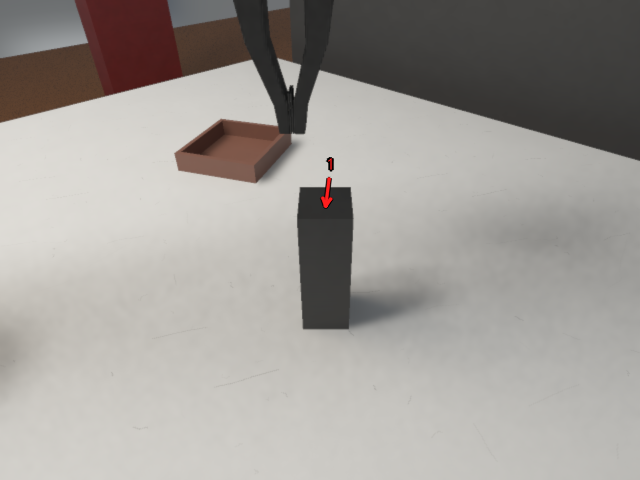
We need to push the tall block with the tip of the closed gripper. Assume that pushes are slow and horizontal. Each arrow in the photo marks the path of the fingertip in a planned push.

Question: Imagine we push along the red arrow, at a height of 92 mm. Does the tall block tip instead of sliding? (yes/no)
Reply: yes
